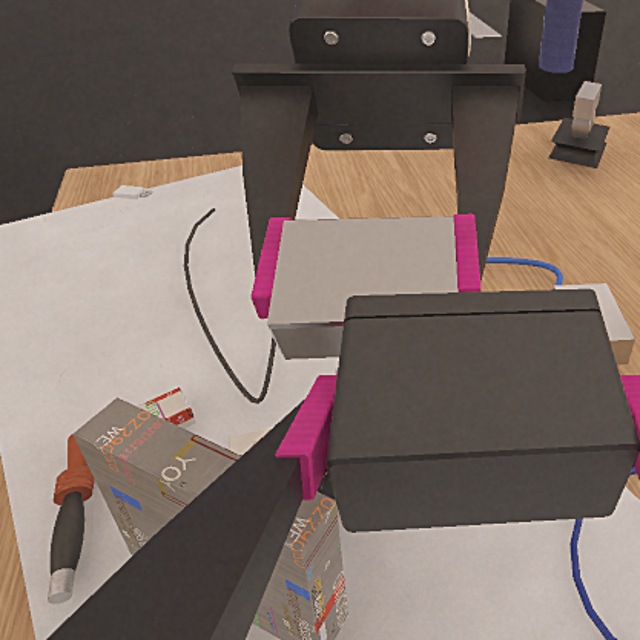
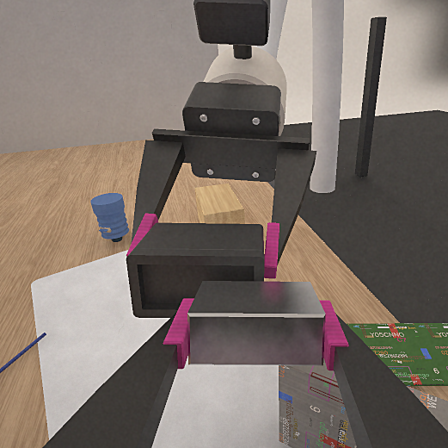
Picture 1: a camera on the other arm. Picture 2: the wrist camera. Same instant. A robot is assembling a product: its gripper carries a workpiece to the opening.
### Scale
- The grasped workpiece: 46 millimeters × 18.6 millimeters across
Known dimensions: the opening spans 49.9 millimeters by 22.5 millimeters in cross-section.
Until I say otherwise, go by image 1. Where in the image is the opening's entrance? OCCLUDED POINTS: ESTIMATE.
(471, 334)

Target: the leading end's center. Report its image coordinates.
(368, 341)

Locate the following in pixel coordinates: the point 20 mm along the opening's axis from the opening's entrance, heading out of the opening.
(467, 276)

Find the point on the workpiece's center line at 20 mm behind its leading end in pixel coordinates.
(371, 275)

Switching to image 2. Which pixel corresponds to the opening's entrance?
(196, 288)

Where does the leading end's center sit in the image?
(256, 301)

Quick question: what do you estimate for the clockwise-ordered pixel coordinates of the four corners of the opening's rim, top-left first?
(136, 264), (254, 265), (253, 310), (142, 309)

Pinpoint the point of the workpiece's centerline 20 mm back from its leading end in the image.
(256, 322)

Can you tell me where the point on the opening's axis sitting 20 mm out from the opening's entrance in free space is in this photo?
(187, 316)

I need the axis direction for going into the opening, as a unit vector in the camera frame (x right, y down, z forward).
[0.00, -0.33, 0.95]

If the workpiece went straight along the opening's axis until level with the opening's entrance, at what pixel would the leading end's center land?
(256, 298)

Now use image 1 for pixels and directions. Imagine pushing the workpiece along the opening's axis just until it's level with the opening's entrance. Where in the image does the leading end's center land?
(367, 349)

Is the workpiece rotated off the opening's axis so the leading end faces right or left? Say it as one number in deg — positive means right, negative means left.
1

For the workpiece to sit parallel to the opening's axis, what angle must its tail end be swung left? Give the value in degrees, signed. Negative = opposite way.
-1

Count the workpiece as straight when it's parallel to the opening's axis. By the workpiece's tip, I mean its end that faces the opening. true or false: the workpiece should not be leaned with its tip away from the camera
true

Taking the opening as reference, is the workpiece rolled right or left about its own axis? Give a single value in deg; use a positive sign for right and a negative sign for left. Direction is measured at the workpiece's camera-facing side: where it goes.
0

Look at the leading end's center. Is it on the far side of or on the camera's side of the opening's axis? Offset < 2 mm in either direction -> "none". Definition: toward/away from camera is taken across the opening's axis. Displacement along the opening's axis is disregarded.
Far side
